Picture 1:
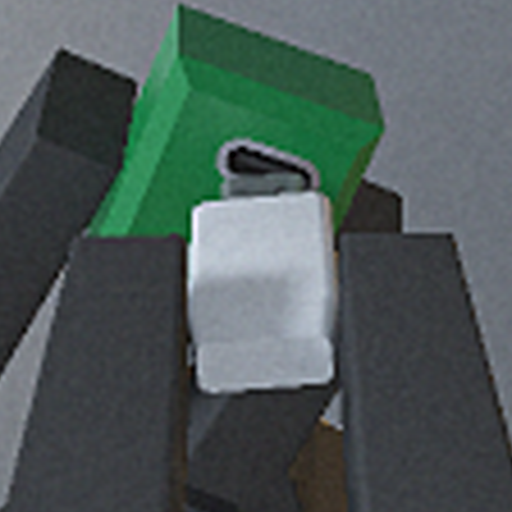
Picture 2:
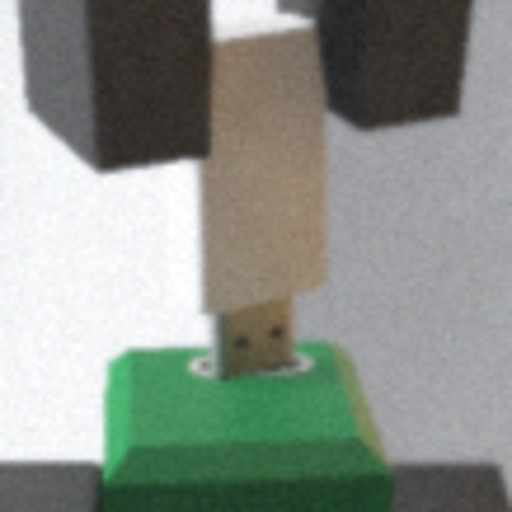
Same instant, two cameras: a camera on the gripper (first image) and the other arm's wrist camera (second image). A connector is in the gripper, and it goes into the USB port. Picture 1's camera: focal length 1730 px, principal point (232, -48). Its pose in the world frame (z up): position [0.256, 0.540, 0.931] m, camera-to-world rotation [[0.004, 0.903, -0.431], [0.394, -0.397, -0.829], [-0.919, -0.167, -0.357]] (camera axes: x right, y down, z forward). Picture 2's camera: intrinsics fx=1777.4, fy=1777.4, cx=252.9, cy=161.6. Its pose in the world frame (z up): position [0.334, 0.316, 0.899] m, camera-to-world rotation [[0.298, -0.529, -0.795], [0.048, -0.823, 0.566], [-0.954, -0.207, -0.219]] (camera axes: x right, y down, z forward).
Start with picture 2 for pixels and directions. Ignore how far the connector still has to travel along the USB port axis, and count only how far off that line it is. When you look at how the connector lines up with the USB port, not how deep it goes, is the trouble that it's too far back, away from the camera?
No
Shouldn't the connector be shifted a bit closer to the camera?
No
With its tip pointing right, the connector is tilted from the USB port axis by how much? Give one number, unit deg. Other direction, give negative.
0
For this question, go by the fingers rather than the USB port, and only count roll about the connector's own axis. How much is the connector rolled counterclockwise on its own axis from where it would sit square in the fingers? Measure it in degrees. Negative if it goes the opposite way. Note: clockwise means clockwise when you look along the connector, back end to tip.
5
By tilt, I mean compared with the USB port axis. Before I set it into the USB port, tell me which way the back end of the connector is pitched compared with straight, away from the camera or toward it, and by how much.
Toward the camera by 3°
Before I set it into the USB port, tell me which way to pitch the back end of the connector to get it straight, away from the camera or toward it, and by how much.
Away from the camera by 3°
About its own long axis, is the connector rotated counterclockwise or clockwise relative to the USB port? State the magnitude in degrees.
28° counterclockwise
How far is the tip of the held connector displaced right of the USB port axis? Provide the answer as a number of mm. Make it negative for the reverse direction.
0
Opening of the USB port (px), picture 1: (268, 170)
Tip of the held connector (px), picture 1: (262, 184)
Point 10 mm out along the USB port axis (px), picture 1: (272, 218)
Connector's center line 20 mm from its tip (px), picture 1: (263, 296)
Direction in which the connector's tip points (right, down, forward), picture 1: [0.01, -0.37, 0.93]
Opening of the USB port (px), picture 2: (251, 364)
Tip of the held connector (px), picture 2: (251, 367)
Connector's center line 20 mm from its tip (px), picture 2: (247, 146)
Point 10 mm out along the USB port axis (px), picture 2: (249, 255)
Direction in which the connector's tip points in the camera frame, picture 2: [0.02, 0.95, 0.30]
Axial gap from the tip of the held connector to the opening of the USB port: 0 mm
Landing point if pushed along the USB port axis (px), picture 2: (252, 371)
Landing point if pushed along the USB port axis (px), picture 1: (262, 183)
